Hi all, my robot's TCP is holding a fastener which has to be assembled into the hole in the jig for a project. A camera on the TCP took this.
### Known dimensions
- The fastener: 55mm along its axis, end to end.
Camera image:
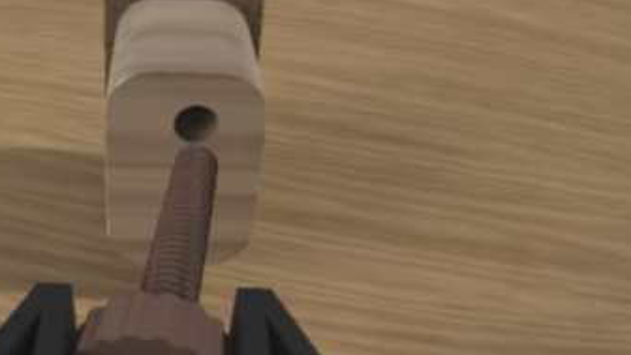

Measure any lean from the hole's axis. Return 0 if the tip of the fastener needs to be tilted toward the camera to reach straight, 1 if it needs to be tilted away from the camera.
0
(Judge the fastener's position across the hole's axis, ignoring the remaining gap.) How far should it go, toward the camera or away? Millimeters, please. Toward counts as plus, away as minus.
+0.8 mm
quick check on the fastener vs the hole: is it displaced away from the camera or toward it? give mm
away from the camera, 0.8 mm
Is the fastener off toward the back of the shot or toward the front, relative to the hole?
Toward the back
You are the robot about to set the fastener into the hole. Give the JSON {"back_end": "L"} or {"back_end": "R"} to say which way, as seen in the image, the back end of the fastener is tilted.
{"back_end": "L"}
